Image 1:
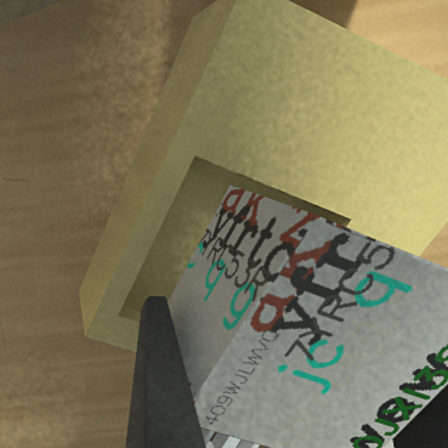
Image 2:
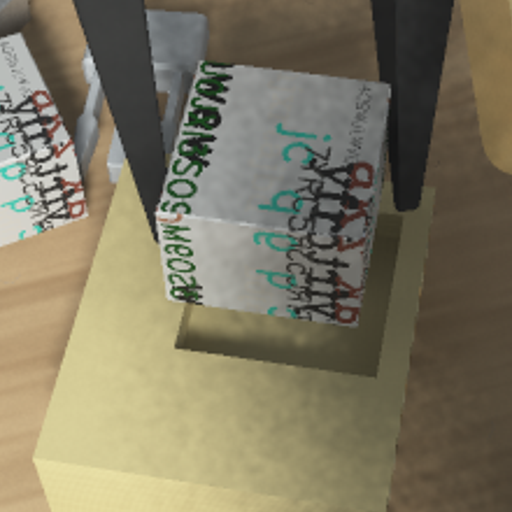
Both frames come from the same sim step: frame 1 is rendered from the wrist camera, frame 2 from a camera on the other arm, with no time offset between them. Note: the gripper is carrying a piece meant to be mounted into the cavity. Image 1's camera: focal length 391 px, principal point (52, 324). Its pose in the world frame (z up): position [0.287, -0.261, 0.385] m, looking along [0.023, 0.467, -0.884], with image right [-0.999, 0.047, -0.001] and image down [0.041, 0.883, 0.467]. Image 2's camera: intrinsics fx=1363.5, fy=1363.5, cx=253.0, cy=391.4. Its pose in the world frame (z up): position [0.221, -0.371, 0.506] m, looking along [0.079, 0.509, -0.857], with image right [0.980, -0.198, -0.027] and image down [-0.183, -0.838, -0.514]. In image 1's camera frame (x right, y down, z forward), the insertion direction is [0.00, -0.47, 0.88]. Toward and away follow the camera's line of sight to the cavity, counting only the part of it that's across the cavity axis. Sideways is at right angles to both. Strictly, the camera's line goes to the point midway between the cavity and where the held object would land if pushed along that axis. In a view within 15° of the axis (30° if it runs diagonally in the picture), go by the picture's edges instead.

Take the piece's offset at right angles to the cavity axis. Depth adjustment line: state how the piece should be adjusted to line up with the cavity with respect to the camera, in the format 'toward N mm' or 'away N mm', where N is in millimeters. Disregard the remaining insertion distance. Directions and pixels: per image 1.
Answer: toward 2.6 mm

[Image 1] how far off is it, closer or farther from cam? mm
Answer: farther, 2.6 mm

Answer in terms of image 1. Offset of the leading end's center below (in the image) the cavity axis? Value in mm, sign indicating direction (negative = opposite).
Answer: 0.0

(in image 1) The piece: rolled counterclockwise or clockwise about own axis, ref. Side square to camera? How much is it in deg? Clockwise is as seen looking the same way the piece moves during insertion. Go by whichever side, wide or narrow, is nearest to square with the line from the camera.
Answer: 17.7° counterclockwise

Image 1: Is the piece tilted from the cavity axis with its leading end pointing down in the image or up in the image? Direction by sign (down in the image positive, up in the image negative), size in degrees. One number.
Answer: 0.4

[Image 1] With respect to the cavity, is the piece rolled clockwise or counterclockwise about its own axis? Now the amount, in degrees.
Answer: 0.0°

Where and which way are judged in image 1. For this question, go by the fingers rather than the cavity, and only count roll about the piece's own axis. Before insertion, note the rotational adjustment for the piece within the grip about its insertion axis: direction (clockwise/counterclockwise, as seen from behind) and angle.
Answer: Counterclockwise, 19.4°

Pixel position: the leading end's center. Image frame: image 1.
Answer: (258, 297)

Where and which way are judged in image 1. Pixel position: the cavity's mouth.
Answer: (227, 270)

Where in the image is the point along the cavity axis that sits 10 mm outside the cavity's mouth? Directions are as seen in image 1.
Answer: (248, 288)

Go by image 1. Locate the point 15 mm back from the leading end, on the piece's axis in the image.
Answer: (302, 334)

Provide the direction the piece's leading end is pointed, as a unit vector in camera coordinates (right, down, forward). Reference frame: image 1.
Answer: [0.00, -0.46, 0.89]

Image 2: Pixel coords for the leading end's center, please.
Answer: (278, 238)

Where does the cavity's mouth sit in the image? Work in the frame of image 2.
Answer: (292, 280)

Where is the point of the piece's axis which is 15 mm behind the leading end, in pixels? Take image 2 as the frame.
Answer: (277, 183)

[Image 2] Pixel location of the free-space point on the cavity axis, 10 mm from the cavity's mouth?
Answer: (291, 246)

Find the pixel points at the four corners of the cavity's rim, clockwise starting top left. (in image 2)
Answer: (214, 190), (403, 215), (376, 377), (173, 348)

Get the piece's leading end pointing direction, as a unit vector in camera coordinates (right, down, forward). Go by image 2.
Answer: [0.02, 0.51, 0.86]

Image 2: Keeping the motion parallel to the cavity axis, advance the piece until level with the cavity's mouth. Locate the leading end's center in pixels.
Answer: (279, 274)

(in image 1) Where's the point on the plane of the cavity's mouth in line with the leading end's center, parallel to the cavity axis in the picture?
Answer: (235, 277)
